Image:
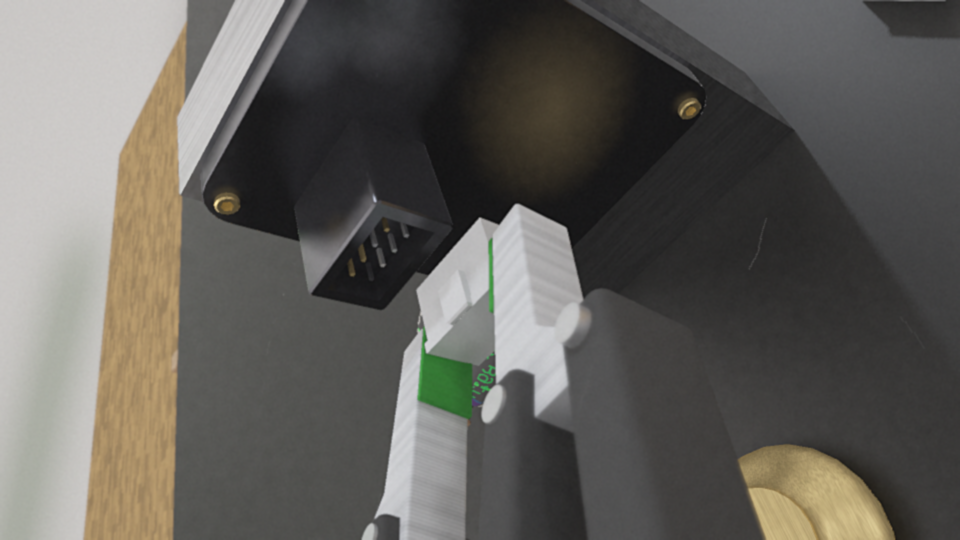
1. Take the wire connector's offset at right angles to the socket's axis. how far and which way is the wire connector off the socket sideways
15.6 mm right
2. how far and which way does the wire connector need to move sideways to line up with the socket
15.6 mm left
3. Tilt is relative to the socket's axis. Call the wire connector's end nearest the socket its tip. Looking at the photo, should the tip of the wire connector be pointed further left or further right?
It should be pointed further left.
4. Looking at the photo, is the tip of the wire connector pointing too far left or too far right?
It's pointing too far right.
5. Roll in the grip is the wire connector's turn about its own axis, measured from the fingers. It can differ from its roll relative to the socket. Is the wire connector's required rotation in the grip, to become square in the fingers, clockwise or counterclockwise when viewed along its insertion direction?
Counterclockwise
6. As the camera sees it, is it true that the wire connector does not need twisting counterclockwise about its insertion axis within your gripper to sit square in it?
No
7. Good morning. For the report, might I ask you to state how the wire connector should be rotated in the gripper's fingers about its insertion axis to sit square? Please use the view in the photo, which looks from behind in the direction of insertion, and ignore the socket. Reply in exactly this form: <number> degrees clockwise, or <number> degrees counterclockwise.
5 degrees counterclockwise
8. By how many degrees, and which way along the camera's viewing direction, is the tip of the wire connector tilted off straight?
2° away from the camera
